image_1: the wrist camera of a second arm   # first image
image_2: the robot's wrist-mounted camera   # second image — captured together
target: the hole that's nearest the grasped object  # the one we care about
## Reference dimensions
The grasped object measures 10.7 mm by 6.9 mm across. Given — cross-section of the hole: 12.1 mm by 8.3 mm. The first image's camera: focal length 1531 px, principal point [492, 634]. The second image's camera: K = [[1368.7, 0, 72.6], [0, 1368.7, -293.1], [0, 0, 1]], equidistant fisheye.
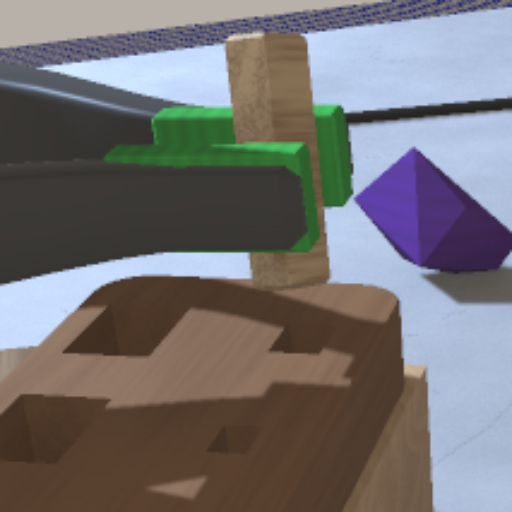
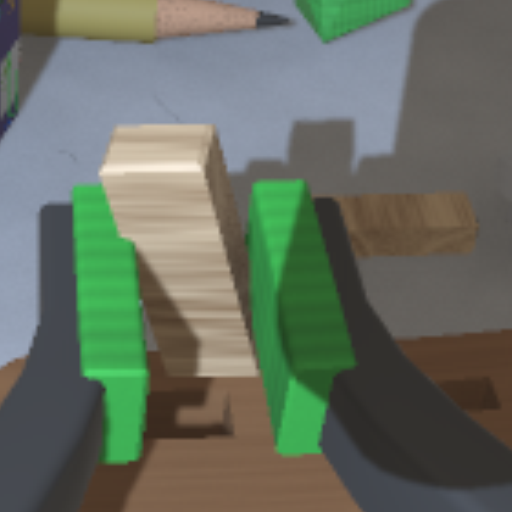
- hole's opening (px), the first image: [303, 337]
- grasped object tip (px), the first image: [292, 287]
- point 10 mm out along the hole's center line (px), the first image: [298, 276]
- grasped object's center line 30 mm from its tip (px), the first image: [269, 76]
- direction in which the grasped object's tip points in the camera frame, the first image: [0.07, 0.95, 0.30]
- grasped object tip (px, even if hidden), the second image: [218, 356]
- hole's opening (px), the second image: [181, 414]
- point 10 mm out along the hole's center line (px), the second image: [187, 357]
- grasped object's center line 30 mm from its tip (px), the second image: [167, 182]
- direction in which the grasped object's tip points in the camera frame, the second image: [0.24, 0.89, 0.39]
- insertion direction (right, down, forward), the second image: [-0.03, 0.95, 0.30]
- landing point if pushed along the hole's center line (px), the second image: [211, 412]
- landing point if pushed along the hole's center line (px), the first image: [298, 347]

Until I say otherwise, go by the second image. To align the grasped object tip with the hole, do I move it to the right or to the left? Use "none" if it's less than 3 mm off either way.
left

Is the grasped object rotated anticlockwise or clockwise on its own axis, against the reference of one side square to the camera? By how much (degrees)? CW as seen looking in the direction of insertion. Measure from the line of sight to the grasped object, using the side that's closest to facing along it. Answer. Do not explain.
clockwise, 22°

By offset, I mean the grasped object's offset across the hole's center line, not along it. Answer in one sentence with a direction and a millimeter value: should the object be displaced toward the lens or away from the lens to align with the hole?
It should be displaced 1 mm toward the lens.

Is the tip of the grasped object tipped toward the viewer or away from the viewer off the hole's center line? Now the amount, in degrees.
away, 9°

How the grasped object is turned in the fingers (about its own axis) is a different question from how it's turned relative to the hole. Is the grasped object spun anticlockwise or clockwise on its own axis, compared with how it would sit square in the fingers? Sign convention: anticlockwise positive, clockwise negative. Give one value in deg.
-16

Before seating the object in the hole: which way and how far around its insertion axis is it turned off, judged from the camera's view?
clockwise 17°

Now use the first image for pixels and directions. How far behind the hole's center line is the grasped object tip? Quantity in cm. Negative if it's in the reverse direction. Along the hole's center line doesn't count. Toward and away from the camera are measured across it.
-0.4

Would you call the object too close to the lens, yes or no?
Yes

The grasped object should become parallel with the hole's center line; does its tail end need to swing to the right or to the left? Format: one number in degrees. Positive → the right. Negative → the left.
1
